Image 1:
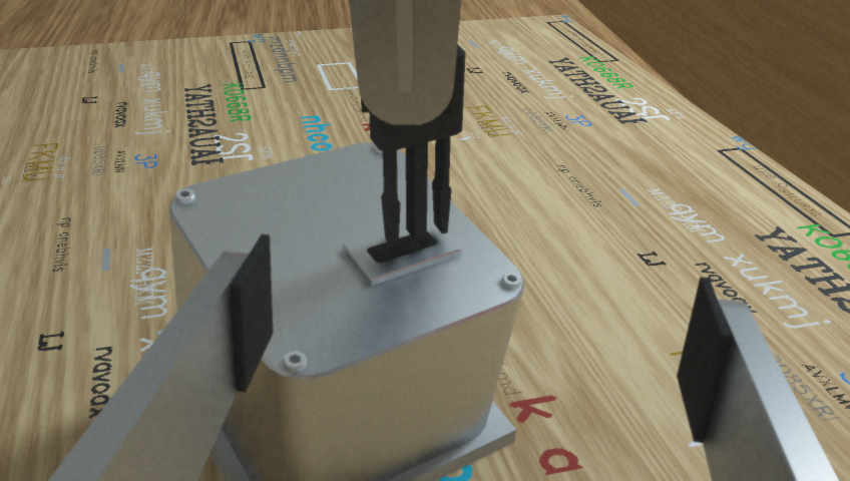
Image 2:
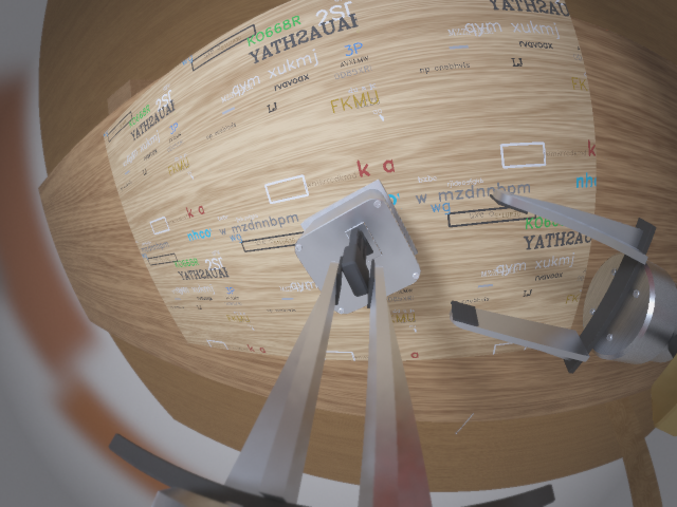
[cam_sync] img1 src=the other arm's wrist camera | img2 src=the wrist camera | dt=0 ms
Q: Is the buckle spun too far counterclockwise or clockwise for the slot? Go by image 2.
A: Clockwise
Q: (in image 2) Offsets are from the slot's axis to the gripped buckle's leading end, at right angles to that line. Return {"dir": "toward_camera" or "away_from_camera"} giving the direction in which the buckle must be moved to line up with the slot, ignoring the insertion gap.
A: {"dir": "away_from_camera"}
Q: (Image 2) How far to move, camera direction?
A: 3 mm away from the camera.
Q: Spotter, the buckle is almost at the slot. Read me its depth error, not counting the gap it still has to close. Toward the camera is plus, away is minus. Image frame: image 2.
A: +3 mm
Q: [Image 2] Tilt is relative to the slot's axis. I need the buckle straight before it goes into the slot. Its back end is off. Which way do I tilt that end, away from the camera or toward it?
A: Toward the camera.
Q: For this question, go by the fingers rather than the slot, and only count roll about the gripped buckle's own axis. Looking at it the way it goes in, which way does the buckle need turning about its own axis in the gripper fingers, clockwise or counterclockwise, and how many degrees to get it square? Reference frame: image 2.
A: 27° clockwise
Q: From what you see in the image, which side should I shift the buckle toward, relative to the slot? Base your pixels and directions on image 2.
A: The right
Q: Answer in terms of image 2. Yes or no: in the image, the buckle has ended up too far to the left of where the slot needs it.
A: Yes
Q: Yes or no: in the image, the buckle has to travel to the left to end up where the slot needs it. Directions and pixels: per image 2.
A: No
